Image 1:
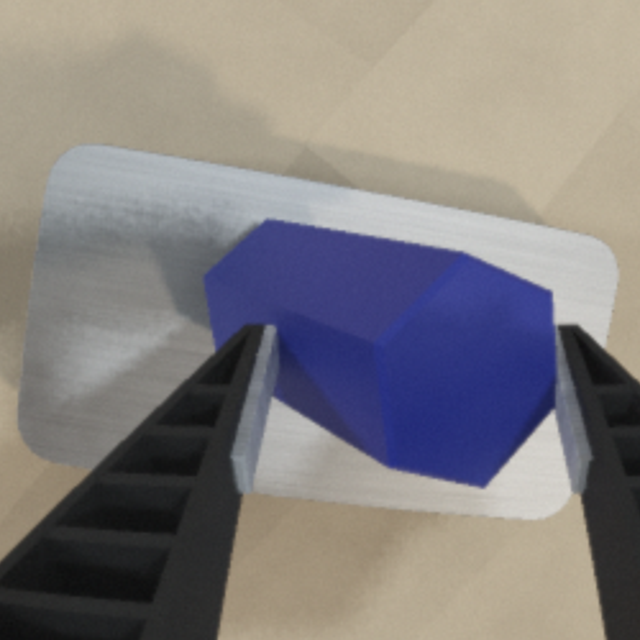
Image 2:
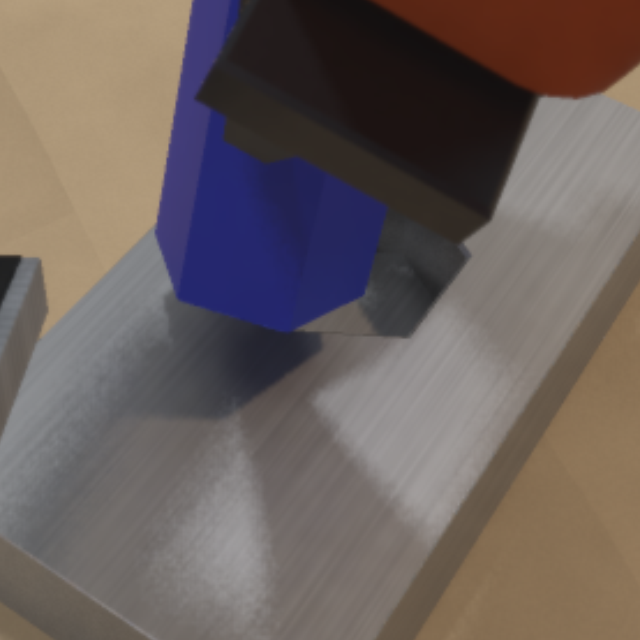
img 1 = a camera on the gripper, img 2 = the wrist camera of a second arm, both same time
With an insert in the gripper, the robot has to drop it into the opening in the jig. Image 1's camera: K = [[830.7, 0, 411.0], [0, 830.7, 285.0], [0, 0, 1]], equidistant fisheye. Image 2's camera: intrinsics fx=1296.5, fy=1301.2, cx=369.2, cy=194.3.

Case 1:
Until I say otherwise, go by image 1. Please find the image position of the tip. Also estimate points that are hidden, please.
(277, 301)
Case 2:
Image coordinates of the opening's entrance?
(358, 332)
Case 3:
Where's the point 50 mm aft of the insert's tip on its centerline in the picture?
(412, 353)
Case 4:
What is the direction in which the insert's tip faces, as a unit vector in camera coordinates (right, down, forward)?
[-0.54, -0.14, 0.83]
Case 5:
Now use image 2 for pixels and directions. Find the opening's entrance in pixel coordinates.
(350, 248)
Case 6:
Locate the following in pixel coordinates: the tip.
(258, 268)
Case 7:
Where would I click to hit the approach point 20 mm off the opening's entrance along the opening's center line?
(355, 168)
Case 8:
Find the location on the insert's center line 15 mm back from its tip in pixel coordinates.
(275, 187)
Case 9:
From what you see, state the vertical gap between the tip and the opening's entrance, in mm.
11.2 mm
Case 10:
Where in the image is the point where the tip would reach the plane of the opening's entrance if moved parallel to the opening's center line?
(259, 311)
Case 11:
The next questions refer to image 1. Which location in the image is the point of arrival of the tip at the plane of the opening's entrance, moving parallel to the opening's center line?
(273, 295)
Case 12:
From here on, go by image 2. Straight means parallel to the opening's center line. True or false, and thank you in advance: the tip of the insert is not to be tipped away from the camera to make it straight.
False
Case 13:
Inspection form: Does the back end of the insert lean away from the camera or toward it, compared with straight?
The back end leans 17° away from the camera.
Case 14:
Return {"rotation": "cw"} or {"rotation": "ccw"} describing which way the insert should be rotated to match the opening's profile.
{"rotation": "ccw"}
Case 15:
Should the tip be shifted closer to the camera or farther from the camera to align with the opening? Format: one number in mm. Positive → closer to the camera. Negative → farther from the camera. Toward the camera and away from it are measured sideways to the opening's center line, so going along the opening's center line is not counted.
-13.7
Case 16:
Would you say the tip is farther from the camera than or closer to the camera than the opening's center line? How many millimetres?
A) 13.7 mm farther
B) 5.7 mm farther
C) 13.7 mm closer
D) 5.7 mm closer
C
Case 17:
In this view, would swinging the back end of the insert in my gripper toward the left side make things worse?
No
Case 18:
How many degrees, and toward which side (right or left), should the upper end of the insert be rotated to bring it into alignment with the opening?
10° to the left
